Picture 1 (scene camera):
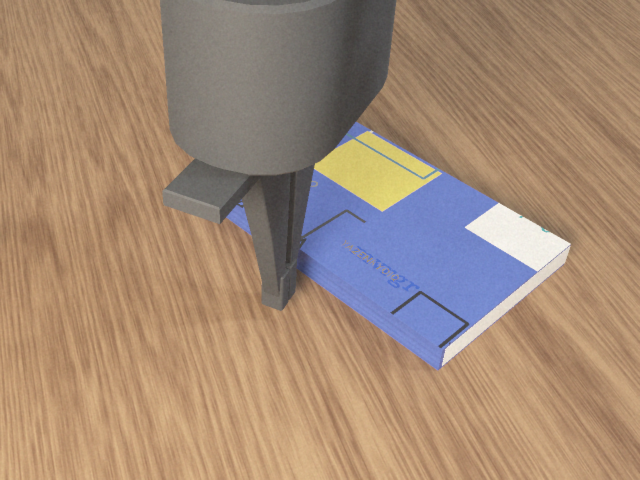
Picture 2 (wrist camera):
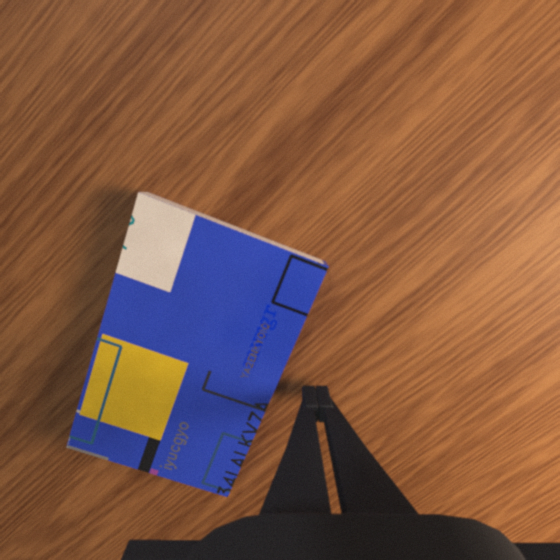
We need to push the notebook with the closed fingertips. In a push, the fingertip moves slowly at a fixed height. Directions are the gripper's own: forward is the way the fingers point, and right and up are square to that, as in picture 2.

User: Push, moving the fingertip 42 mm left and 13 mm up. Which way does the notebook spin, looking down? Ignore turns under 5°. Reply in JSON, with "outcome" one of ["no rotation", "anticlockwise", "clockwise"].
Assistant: {"outcome": "no rotation"}

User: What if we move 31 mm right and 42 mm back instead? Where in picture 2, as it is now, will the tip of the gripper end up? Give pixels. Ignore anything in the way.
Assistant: (405, 455)
